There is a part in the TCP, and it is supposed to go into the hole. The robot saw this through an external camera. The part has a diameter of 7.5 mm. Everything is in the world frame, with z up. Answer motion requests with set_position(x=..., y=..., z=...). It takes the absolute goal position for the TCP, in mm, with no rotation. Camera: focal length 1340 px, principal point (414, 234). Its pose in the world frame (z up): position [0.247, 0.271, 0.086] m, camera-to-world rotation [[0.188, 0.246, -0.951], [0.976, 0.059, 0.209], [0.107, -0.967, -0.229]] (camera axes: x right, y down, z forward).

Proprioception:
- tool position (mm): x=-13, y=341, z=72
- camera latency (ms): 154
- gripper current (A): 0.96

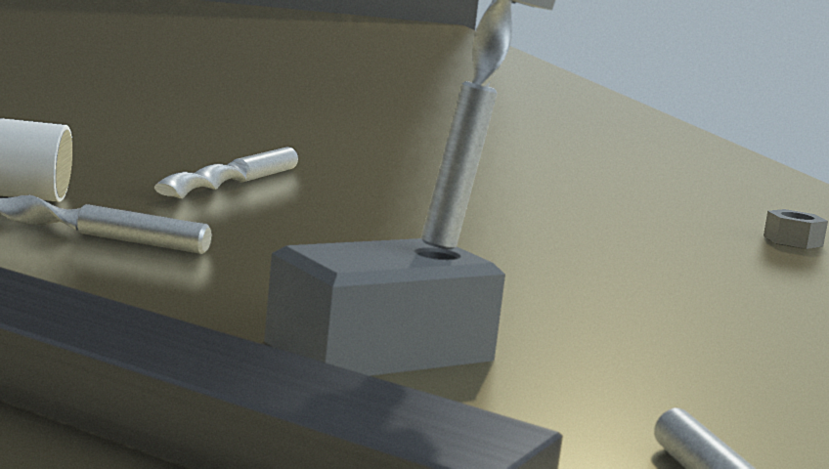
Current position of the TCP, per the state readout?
x=-13, y=341, z=72
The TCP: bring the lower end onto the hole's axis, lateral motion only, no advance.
set_position(x=-12, y=341, z=72)
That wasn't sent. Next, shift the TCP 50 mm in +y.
set_position(x=-13, y=391, z=72)
